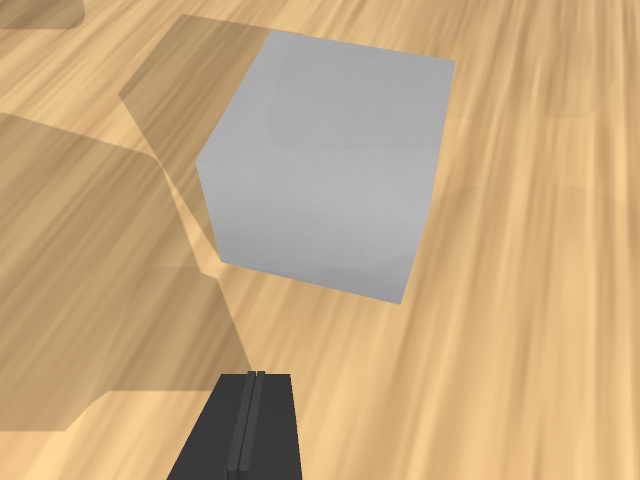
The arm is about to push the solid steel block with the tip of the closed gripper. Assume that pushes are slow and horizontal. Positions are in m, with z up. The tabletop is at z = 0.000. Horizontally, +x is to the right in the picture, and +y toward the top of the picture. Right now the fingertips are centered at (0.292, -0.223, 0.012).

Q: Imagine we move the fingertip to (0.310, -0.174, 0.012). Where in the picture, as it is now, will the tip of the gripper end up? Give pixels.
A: (347, 199)

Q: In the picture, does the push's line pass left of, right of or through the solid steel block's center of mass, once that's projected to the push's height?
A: Right of it

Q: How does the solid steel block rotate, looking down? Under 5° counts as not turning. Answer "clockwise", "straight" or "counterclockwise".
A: counterclockwise

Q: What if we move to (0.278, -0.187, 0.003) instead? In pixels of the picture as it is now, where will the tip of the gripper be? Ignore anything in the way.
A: (214, 262)
